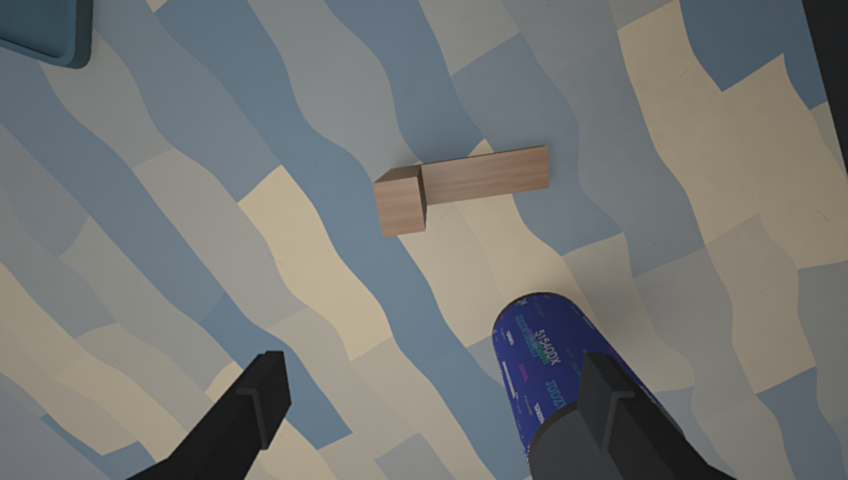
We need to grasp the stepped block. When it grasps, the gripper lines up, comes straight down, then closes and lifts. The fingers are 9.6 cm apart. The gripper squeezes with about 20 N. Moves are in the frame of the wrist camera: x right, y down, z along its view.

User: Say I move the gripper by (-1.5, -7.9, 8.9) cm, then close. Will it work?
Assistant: Yes
